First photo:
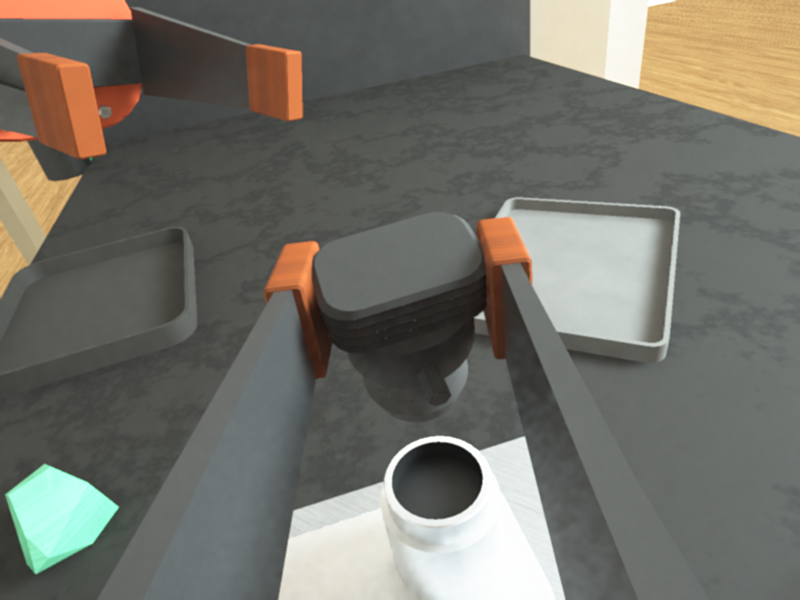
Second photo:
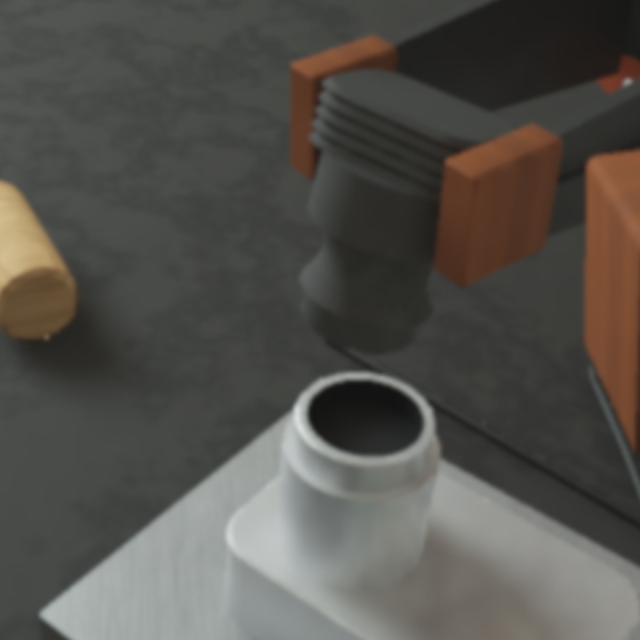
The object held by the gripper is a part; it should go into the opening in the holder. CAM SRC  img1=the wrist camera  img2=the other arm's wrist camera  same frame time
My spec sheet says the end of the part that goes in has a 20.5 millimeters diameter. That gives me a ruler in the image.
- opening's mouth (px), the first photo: (436, 477)
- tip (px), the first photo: (417, 384)
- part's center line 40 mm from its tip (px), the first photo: (396, 261)
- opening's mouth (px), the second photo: (365, 416)
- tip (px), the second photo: (357, 324)
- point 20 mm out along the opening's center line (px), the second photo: (376, 334)
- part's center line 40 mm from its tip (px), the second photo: (421, 108)
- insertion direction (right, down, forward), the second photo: [-0.05, 0.79, 0.62]
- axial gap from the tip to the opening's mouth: 26 mm
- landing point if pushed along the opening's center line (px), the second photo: (344, 433)
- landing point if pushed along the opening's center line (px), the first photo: (428, 456)
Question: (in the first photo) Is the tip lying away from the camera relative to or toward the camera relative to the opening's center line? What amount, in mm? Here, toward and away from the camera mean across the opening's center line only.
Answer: away, 7 mm
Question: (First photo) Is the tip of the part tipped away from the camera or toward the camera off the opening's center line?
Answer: away
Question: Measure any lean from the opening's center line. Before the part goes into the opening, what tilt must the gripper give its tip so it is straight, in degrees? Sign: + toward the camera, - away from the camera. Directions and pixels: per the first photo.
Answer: +13°
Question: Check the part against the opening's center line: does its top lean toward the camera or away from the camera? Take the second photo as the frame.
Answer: away
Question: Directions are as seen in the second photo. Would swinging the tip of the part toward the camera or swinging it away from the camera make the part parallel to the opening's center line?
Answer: away
